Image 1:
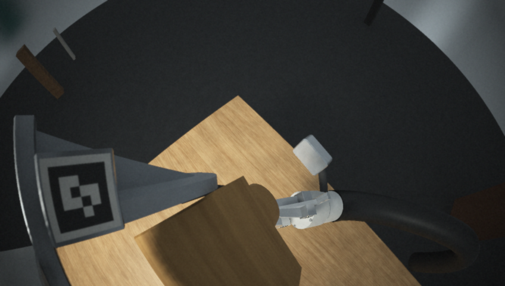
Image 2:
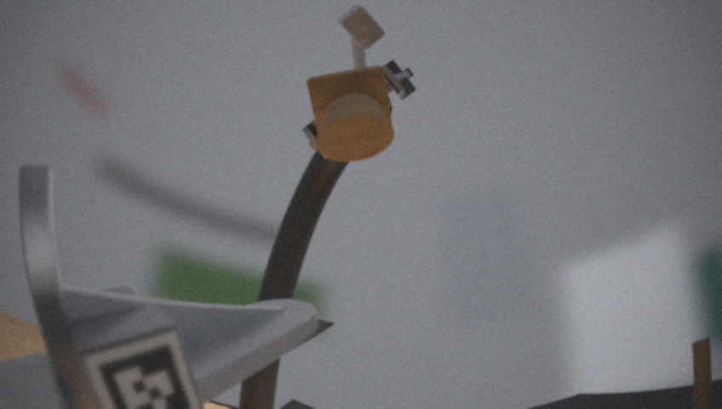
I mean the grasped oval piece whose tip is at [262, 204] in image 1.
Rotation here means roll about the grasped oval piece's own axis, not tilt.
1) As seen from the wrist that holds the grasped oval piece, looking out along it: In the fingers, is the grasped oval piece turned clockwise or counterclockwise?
counterclockwise

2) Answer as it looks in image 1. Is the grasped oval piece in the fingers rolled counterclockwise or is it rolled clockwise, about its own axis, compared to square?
counterclockwise

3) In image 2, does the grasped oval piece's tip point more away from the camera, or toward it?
toward
